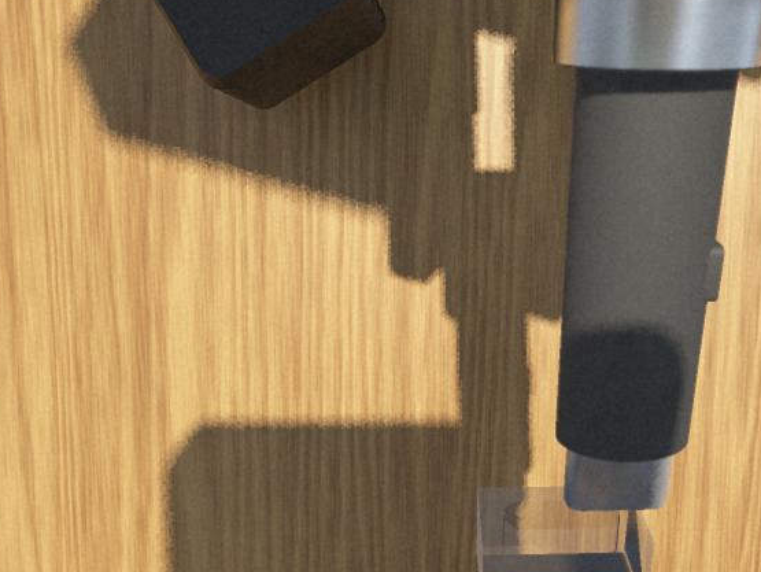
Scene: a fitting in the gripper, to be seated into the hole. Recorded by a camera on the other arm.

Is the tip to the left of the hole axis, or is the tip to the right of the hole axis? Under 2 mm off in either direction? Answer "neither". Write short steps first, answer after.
Tip at (614, 501), hole at (561, 514)
Gap along the axis ≈ 2.4 mm
Pushed straight in, it lands at (613, 519)
Its miss has a component of 51.9 px to the right
Scale that way ≈ 9.15 px/mm
Offset = 51.9 / 9.15 = 5.7 mm
Answer: right

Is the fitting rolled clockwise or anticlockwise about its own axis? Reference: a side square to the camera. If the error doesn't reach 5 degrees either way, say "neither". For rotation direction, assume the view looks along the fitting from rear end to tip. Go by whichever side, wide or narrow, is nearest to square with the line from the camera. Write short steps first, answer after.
Across its tip, its midline runs from (566, 502) to (663, 500)
Square to the camera, that would run from (565, 493) to (665, 508)
So it's rolled about 16° anticlockwise
Answer: anticlockwise
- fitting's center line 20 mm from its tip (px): (630, 336)
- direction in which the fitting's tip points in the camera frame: [0.00, 0.92, 0.39]
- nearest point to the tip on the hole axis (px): (562, 496)
